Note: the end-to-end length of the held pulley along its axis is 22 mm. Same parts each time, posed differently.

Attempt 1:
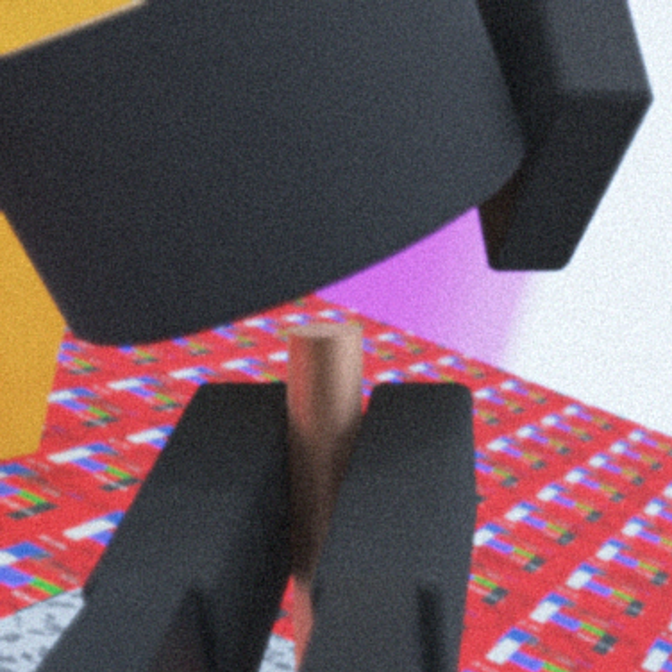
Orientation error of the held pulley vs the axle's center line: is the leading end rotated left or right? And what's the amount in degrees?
right, 23 degrees
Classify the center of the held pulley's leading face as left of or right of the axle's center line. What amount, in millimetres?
left, 1.6 mm
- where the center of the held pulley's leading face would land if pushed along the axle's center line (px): [306, 328]
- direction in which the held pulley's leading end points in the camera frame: [0.33, 0.84, 0.42]

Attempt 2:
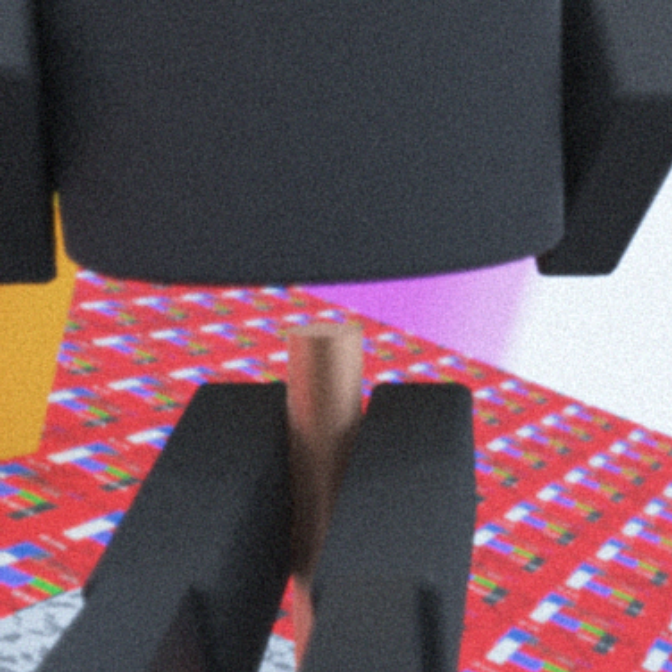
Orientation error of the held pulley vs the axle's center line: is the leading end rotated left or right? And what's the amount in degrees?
right, 3 degrees
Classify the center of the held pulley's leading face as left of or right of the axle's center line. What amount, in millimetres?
0.0 mm
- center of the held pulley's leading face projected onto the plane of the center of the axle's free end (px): [324, 329]
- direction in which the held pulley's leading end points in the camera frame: [0.01, 0.95, 0.30]

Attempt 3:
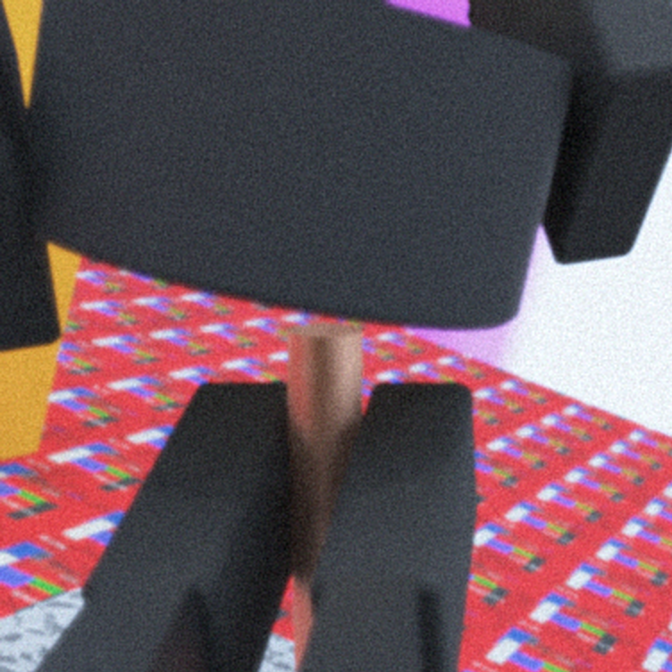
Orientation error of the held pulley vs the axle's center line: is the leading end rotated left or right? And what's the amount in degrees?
left, 12 degrees
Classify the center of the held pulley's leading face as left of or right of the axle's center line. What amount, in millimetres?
left, 3.8 mm
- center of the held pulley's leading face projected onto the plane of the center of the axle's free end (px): [280, 333]
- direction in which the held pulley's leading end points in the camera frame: [-0.23, 0.95, 0.22]

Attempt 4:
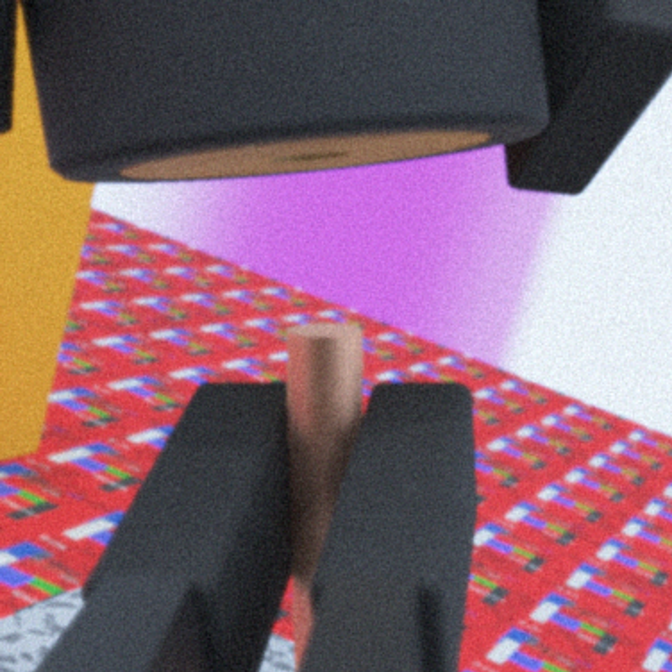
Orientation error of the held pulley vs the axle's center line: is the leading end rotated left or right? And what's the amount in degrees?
right, 7 degrees
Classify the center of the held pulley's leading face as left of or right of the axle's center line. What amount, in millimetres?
left, 1.0 mm
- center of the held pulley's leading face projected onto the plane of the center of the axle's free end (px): [313, 326]
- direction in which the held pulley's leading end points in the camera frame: [0.11, 0.98, 0.16]

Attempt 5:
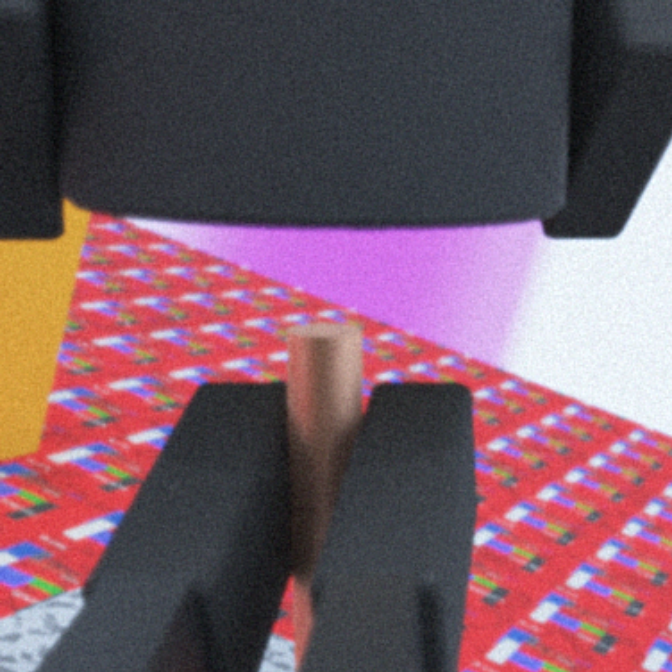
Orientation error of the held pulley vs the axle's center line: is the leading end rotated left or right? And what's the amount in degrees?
0 degrees
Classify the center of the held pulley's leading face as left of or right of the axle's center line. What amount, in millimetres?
0.0 mm
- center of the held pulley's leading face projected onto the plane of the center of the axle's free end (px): [324, 329]
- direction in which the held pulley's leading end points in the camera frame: [-0.04, 0.96, 0.26]

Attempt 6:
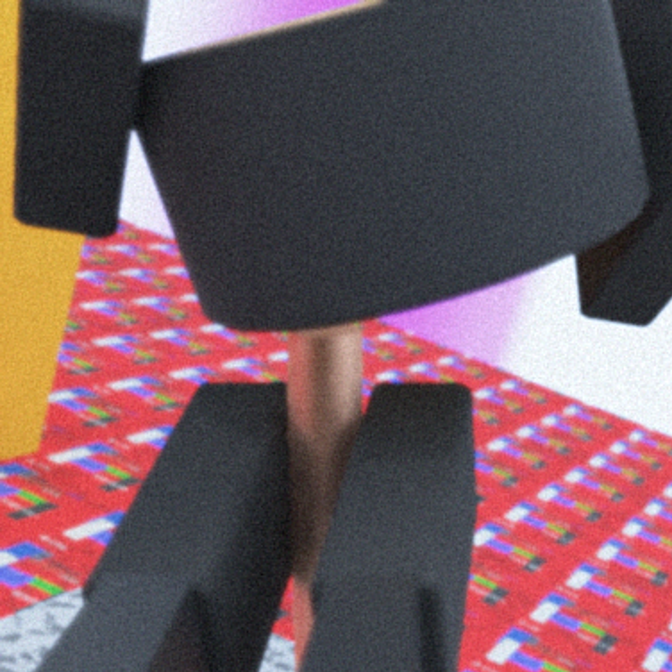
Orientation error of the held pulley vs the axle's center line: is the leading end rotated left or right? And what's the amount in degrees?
right, 17 degrees
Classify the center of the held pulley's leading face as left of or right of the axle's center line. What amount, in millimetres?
right, 9.3 mm
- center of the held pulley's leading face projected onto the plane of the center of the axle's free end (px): [428, 322]
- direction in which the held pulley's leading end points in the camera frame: [0.24, 0.90, 0.37]

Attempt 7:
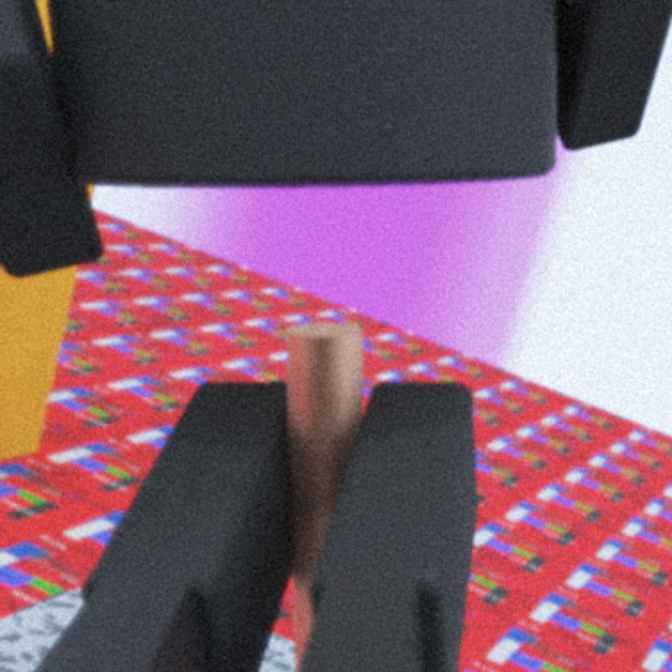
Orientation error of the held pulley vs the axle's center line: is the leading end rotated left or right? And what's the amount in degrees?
right, 2 degrees
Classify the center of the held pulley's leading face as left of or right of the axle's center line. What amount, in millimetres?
left, 0.1 mm
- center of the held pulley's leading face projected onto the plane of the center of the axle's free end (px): [322, 322]
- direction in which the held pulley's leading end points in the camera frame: [0.01, 0.97, 0.24]
